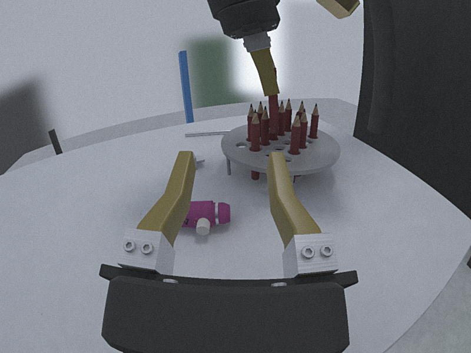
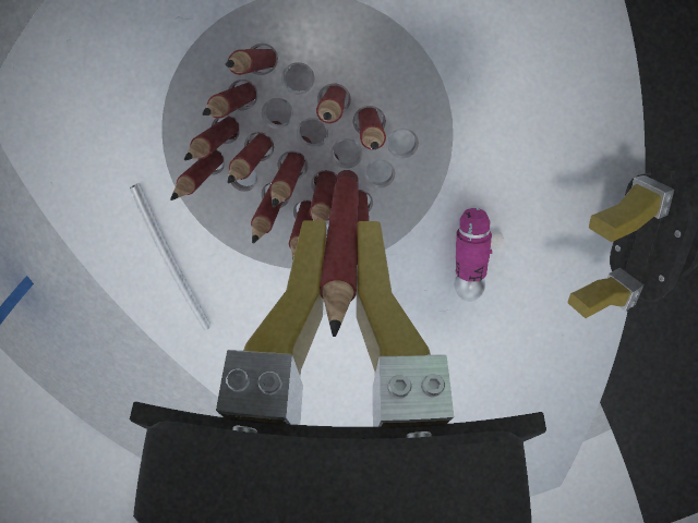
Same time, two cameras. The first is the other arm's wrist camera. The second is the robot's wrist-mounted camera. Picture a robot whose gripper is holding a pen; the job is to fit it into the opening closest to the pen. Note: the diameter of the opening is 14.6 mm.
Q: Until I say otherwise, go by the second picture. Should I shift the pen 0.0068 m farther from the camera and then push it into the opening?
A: No. That move goes the wrong way. Swing the pen's back end 3 degrees closer to the camera, pivoting on its leading end. Shift the pen 0.0068 m closer to the camera. Then push it straight in.
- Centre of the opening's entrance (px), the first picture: (279, 147)
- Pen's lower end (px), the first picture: (274, 132)
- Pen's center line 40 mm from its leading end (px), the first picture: (273, 99)
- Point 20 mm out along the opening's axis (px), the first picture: (279, 132)
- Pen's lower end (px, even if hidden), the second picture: (347, 179)
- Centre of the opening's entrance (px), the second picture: (346, 153)
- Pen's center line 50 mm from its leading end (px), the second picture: (342, 238)
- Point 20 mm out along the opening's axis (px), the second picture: (346, 166)
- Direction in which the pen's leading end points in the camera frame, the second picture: [0.03, -0.63, 0.78]
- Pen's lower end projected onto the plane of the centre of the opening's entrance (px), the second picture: (347, 165)
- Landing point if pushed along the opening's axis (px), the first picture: (273, 147)
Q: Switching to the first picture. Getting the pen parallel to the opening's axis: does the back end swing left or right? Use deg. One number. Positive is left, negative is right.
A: -3
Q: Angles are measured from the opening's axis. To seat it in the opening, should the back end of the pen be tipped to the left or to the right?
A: right
